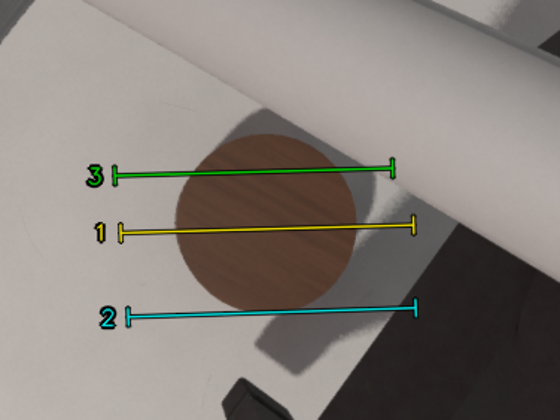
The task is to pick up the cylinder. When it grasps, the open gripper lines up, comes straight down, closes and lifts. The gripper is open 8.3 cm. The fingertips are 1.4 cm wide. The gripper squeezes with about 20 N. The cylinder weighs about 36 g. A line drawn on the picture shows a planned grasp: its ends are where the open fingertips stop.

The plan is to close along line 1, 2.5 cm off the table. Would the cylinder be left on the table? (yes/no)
no
